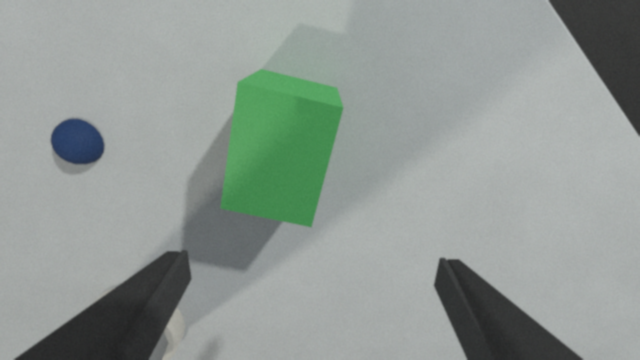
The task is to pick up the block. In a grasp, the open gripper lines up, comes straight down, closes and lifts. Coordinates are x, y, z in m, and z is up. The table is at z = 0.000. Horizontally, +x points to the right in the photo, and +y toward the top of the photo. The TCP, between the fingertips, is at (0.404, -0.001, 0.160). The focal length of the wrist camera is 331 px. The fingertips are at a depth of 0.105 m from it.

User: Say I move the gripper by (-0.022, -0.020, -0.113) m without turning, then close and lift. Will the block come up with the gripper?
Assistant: Yes.

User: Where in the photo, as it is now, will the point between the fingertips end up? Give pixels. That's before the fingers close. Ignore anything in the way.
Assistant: (284, 181)

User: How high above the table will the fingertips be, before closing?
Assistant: 0.046 m
